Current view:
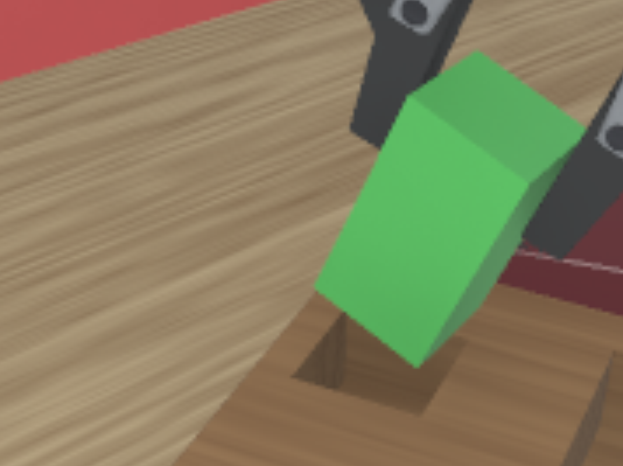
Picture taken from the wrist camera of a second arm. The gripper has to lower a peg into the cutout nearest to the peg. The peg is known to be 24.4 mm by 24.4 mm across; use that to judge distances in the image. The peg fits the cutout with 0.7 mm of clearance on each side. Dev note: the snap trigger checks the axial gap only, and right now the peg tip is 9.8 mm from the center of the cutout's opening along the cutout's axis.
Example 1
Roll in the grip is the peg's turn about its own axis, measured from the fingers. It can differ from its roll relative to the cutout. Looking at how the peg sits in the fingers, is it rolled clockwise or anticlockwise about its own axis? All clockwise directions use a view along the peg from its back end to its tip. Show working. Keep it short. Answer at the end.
Across its tip, its midline runs from [348, 259] to [449, 337]
Square in the fingers, that would run from [343, 264] to [453, 332]
So it's rolled about 9° clockwise
Answer: clockwise

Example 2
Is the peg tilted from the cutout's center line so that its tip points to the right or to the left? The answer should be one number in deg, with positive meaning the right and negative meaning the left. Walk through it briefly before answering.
Tip at [398, 298]
30 mm back along its center line: [463, 182]
If it were straight, that would be at [407, 158]
The difference has a component of 57.2 px to the right
At about 5.74 px/mm, that's 57.2 / 5.74 = 10.0 mm
Its back end leans asin(10.0 / 30) = 19° that way, so its tip points to the left
Answer: -19

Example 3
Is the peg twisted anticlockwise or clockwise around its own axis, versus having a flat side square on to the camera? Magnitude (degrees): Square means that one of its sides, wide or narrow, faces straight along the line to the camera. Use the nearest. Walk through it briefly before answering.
Across its tip, its midline runs from [348, 259] to [449, 337]
Square to the camera, that would run from [342, 266] to [454, 330]
So it's rolled about 13° clockwise
Answer: 13° clockwise

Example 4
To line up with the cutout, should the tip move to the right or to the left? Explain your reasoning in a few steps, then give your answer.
Tip at [398, 298], cutout at [382, 358]
Gap along the axis ≈ 9.8 mm
Pushed straight in, it lands at [395, 340]
Its miss has a component of 12.2 px to the right
Scale that way ≈ 5.23 px/mm
Offset = 12.2 / 5.23 = 2.3 mm
Answer: left

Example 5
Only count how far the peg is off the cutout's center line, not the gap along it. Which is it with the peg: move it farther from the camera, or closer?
Move it closer to the camera, 5.9 mm.

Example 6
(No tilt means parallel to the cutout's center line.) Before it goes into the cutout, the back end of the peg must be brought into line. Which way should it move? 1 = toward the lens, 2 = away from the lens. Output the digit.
2

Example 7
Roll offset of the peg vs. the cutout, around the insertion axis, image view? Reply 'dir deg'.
cw 9

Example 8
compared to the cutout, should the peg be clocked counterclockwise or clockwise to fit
counterclockwise

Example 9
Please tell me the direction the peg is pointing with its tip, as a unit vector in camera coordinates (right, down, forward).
[-0.36, 0.65, 0.66]

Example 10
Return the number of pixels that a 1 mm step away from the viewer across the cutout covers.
3.2

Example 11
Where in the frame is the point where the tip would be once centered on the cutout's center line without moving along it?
[384, 315]
